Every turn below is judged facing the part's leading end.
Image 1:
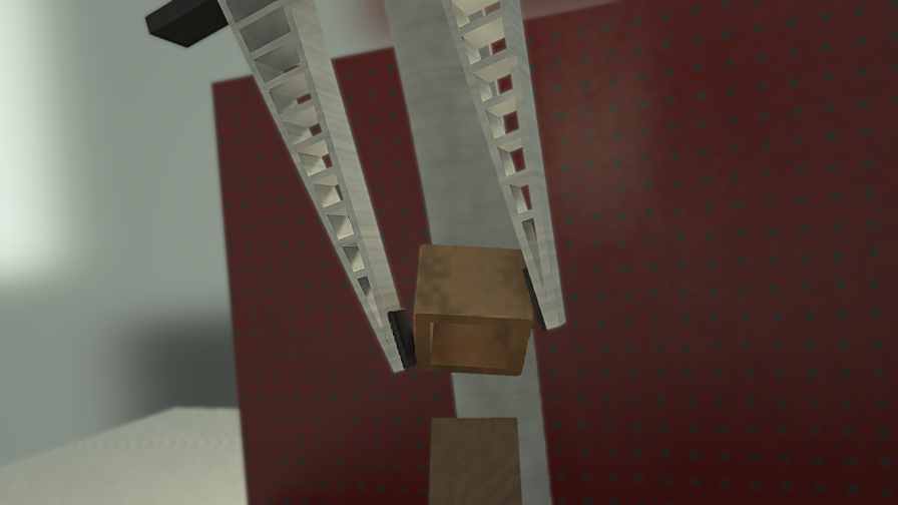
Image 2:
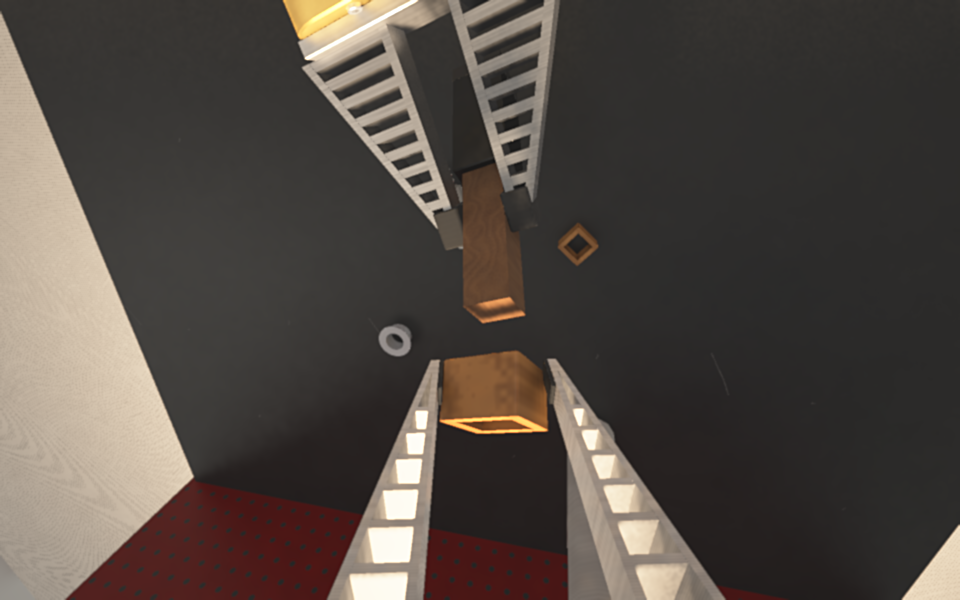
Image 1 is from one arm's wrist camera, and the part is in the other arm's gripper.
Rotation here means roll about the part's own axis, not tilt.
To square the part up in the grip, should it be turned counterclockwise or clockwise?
counterclockwise

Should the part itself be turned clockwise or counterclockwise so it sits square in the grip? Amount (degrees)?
counterclockwise, 29°
